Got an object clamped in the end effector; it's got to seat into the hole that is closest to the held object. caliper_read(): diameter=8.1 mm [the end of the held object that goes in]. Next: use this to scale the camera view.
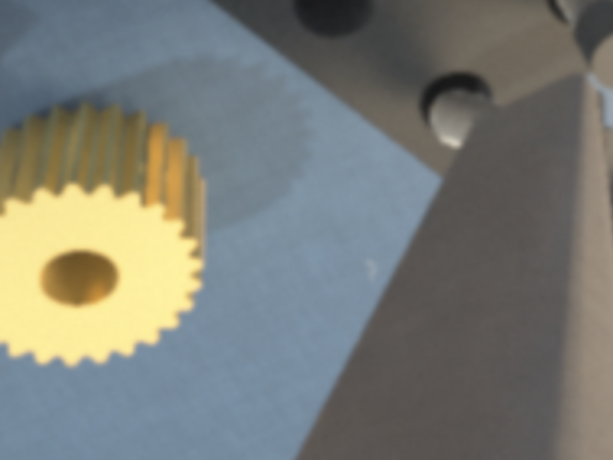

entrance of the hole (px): (456, 102)
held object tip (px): (451, 115)
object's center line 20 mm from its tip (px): (530, 140)
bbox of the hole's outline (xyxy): [419, 70, 493, 134]
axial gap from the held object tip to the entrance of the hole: 6.5 mm
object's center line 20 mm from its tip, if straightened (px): (478, 196)
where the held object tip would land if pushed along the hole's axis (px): (444, 92)
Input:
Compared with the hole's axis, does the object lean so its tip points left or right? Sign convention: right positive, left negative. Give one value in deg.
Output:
-28
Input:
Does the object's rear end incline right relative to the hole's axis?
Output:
yes
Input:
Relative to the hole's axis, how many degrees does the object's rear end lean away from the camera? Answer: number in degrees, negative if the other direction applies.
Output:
-13
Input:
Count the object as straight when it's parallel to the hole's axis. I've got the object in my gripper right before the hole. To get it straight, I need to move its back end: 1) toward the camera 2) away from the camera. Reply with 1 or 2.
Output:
2
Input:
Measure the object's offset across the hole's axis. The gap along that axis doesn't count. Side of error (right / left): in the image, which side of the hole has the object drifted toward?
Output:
Left
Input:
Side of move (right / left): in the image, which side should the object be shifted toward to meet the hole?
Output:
Right
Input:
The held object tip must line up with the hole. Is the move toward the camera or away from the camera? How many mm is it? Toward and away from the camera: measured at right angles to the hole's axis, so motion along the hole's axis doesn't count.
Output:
2.8 mm away
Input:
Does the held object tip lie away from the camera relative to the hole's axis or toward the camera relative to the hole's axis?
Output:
toward
